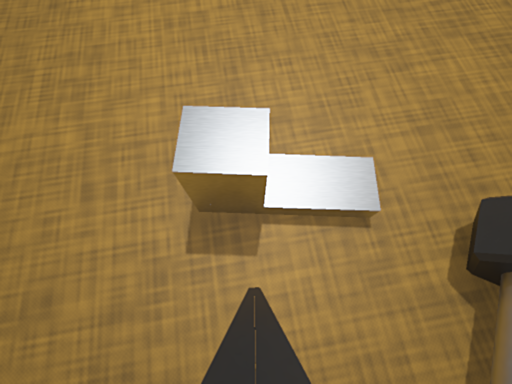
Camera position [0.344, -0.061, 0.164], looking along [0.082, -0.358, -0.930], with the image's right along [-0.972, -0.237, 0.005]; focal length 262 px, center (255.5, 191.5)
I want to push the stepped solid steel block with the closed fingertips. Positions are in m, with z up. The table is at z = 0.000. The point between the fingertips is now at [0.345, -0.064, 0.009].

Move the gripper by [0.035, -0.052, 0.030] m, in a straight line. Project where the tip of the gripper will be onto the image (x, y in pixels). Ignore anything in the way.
[213, 170]

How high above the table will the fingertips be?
0.039 m

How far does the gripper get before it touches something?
About 0.055 m

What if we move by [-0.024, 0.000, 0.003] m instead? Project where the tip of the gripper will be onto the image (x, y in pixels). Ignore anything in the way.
[297, 301]
